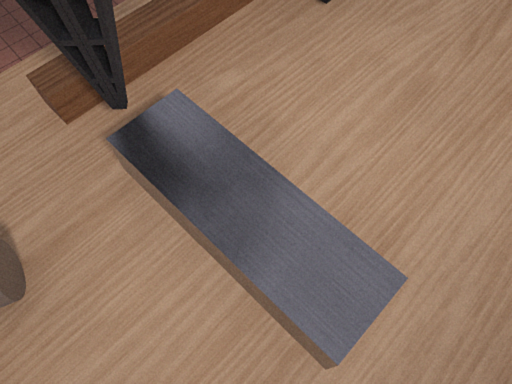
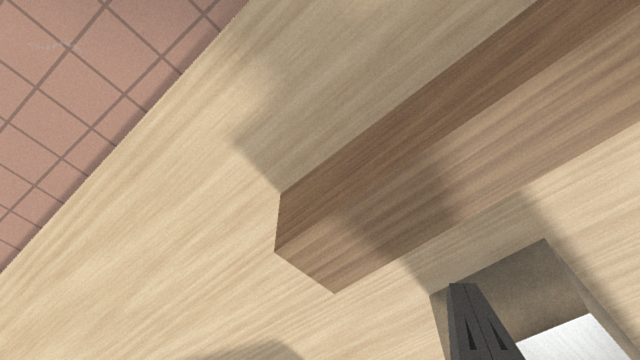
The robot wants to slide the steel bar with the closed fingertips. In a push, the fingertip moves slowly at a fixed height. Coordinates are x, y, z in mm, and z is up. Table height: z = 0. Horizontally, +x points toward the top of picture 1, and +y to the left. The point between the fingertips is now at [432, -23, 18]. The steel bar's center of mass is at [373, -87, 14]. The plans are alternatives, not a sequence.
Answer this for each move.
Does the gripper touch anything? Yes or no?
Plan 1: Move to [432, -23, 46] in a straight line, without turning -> No
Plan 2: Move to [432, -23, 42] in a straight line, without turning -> No
